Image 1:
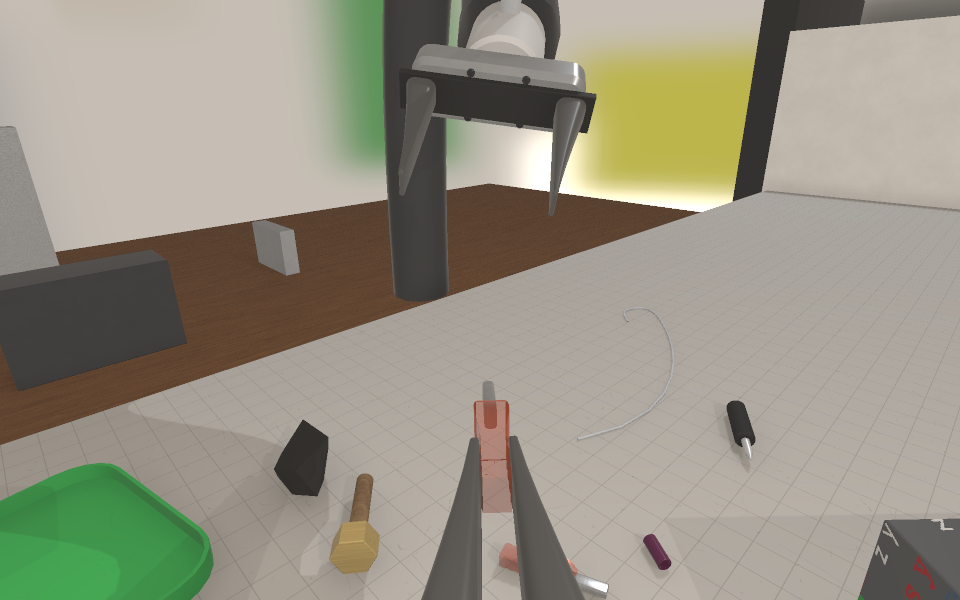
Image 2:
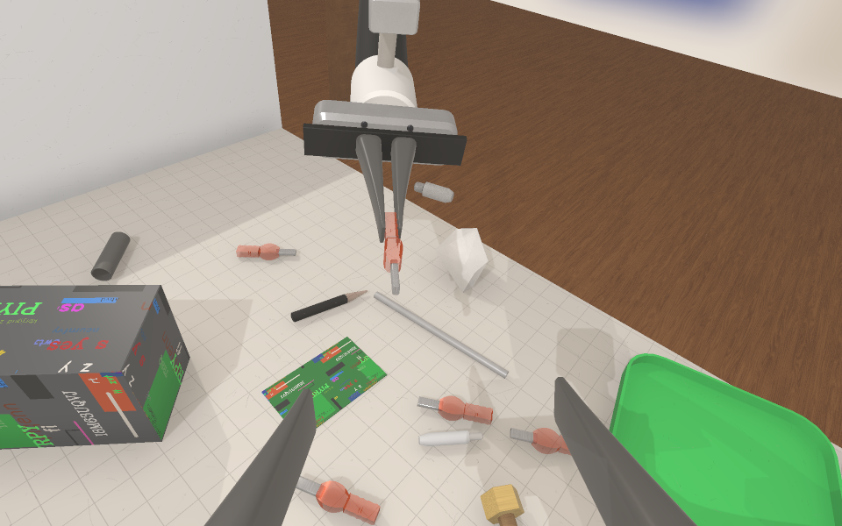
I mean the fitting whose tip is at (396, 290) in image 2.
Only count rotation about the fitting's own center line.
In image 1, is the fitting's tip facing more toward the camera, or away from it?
Away

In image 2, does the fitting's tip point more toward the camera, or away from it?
Toward
